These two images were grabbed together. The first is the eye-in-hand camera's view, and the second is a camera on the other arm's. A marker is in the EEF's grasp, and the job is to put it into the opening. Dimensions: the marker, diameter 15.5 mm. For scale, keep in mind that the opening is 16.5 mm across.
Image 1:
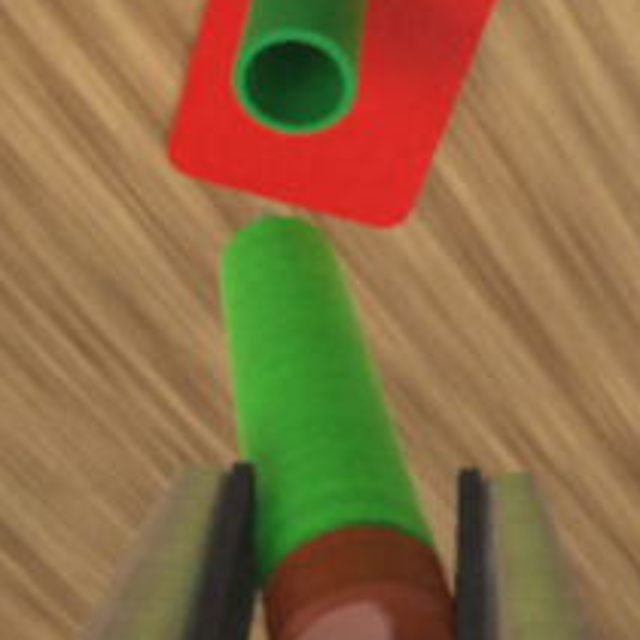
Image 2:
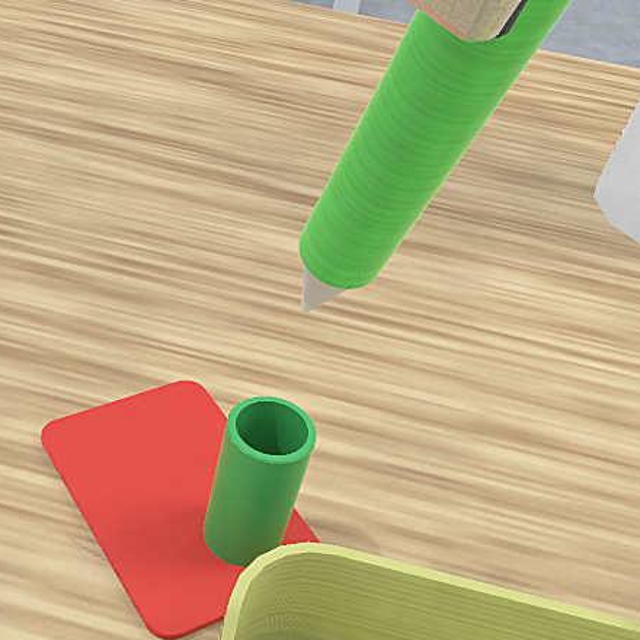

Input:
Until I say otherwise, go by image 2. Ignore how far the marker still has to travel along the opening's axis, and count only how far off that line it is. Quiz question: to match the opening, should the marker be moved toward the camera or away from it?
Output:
Toward it
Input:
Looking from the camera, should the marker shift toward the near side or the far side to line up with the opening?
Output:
Near side
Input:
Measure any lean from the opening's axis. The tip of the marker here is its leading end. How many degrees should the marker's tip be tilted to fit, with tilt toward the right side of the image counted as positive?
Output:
9°
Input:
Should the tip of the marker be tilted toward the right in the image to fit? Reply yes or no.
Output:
yes
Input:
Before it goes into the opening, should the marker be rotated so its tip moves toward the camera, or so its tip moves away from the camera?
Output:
It should be rotated so its tip moves toward the camera.
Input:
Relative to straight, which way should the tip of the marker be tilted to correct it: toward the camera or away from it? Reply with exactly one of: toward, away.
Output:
toward
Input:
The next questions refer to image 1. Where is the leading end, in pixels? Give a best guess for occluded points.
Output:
(266, 213)
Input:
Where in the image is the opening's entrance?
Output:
(294, 83)
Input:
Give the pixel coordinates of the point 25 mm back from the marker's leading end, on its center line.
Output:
(281, 283)
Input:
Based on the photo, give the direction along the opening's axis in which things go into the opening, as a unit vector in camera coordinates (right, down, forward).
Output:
[0.07, -0.48, 0.87]
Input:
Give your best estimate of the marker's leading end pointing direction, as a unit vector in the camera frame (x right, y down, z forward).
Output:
[-0.12, -0.21, 0.97]
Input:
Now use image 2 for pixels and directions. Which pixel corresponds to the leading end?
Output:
(305, 309)
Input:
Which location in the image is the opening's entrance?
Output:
(271, 427)
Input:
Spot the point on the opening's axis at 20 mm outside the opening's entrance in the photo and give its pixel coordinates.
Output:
(289, 363)
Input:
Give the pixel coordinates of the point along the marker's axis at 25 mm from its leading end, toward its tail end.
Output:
(348, 238)
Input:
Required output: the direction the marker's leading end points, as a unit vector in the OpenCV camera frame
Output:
[-0.13, 0.36, 0.92]
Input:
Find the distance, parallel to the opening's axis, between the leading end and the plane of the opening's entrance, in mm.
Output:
34.2 mm
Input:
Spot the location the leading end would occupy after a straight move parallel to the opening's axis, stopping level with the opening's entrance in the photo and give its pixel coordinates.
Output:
(273, 425)
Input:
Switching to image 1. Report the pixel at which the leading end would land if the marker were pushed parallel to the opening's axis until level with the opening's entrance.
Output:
(288, 85)
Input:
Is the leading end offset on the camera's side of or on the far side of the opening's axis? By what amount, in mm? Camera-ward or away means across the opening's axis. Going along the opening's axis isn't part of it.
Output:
0.5 mm to the far side
